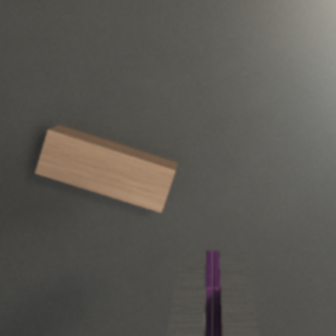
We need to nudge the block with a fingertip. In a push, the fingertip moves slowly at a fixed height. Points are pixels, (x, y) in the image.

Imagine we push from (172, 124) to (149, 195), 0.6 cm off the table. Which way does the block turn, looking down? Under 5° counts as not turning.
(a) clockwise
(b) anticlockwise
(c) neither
a
